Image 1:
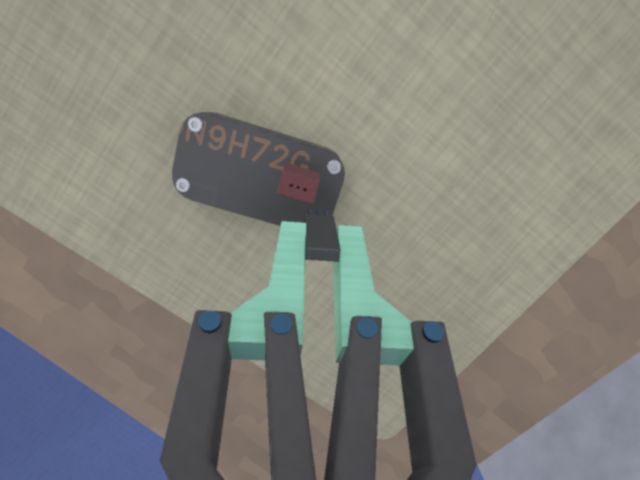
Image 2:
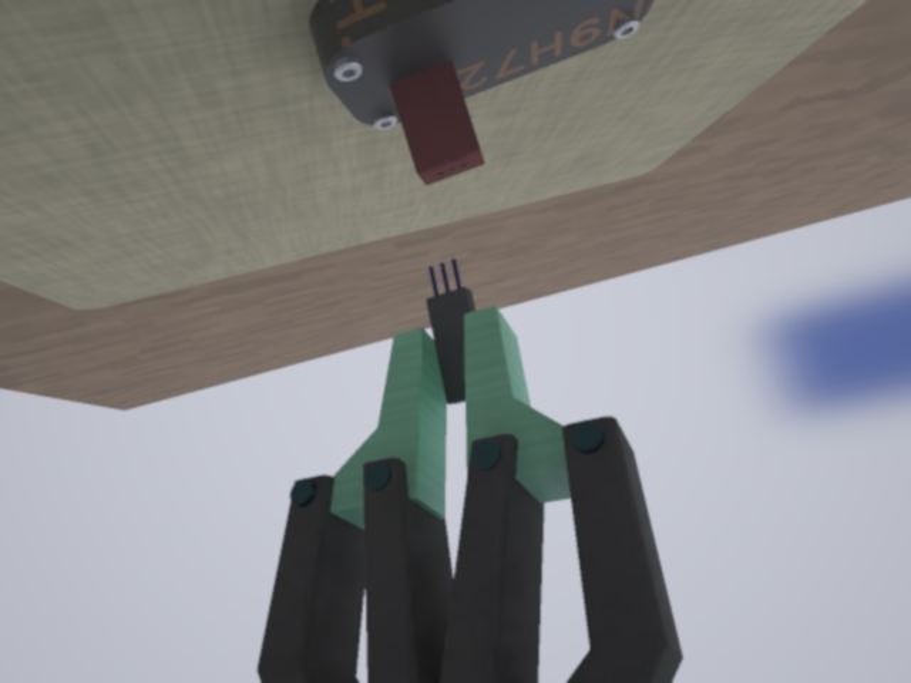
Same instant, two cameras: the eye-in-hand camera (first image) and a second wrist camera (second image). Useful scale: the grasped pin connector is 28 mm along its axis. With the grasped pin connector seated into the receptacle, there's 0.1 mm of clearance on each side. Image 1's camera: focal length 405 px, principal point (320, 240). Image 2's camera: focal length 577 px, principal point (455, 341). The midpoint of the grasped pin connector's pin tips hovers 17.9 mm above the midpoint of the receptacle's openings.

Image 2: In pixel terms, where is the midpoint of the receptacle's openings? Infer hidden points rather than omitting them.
(452, 169)

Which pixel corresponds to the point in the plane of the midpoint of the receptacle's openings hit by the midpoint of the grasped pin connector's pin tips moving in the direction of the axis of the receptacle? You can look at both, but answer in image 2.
(416, 179)

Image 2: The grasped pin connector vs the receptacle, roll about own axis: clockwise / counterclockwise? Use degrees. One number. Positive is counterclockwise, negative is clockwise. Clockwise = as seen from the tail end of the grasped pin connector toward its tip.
12

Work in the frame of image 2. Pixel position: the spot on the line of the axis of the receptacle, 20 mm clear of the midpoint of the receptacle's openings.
(481, 262)

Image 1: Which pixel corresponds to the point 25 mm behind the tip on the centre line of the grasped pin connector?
(322, 249)

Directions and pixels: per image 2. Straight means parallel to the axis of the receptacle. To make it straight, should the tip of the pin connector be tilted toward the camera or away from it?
The tip should be tilted 7° toward the camera.

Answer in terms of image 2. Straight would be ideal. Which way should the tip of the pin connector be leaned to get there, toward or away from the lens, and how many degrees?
Toward the lens, 7°

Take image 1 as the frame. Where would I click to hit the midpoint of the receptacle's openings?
(298, 187)

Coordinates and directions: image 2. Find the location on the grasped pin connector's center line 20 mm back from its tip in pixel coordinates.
(462, 359)

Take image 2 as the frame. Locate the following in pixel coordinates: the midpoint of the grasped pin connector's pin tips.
(441, 263)

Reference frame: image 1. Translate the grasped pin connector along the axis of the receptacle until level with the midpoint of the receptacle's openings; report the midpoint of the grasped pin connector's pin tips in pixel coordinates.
(317, 198)

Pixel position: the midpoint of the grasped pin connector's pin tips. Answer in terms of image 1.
(317, 211)

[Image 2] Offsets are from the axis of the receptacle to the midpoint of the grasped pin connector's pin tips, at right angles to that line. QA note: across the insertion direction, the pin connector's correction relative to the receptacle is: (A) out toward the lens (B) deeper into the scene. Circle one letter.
B

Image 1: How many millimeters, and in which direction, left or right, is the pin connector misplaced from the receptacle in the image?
6.6 mm, right

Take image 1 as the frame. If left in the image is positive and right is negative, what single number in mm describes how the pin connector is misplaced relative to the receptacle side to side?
-6.6 mm

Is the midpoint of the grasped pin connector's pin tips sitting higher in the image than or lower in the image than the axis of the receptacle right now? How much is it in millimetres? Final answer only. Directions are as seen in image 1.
lower, 3.9 mm

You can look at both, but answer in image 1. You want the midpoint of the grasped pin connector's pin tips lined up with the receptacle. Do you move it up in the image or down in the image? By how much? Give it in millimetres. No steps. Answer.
up, 3.9 mm
